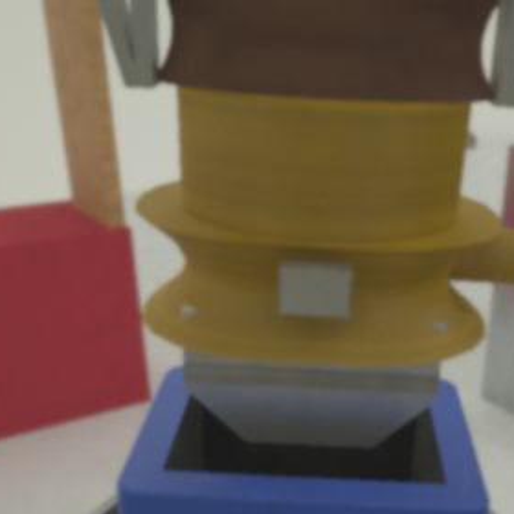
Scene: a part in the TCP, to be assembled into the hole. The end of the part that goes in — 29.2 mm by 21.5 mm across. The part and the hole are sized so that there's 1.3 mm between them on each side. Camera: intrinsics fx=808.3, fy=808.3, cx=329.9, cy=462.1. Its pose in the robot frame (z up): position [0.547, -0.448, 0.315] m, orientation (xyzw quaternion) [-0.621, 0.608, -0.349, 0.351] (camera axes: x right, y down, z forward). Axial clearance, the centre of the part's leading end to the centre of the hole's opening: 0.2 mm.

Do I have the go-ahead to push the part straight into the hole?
Yes. It's lined up and straight, so push it straight in.

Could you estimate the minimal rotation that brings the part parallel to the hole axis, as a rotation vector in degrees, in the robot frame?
[0, 0, 0]

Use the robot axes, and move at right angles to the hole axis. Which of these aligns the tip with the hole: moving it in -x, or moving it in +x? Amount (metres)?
-x, 0.001 m

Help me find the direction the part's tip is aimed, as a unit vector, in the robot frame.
[0.00, 0.04, -1.00]

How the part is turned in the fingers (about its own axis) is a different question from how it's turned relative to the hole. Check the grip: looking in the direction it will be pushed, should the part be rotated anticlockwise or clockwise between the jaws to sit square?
It should be rotated anticlockwise between the jaws.

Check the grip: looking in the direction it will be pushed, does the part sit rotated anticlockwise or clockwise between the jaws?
It sits rotated clockwise between the jaws.

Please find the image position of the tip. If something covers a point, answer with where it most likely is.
[310, 423]

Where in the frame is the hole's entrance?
[308, 426]

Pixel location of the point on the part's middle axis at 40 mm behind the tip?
[325, 95]

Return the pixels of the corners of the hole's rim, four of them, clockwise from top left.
[201, 381], [420, 392], [437, 479], [171, 466]

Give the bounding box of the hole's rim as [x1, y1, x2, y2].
[171, 381, 437, 479]

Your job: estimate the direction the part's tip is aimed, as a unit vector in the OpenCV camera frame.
[-0.05, 0.86, 0.51]

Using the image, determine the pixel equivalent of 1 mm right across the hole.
7.6

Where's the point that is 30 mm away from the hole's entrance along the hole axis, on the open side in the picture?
[318, 193]

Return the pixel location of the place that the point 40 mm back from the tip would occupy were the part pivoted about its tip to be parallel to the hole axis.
[325, 95]

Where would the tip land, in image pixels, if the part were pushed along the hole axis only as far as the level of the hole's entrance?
[310, 424]

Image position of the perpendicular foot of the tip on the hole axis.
[308, 425]
